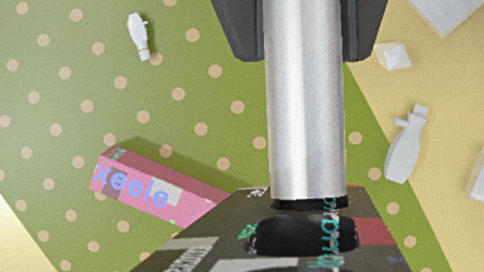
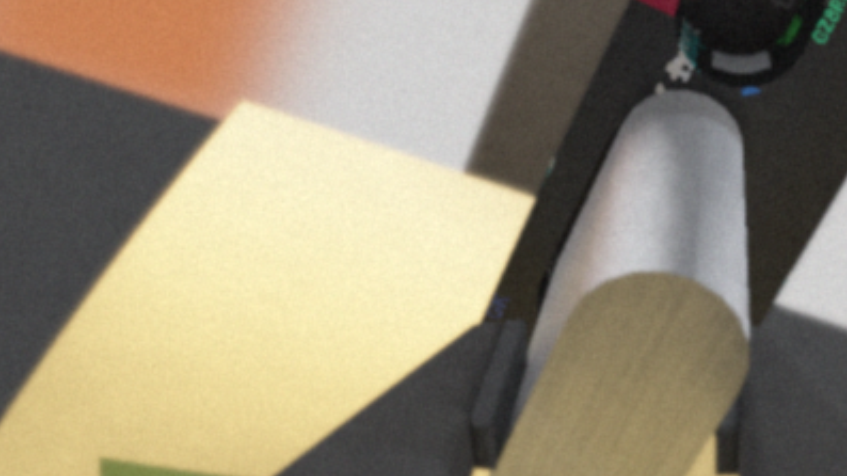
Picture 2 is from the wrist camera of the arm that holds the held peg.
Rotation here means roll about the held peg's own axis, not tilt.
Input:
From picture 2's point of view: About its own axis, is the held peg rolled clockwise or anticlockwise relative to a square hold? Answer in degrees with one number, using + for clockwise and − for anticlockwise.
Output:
25
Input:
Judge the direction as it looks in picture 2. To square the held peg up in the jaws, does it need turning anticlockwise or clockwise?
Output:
Anticlockwise
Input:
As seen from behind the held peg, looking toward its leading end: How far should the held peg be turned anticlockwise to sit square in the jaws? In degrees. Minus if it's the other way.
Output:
25
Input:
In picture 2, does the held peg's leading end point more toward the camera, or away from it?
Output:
Away
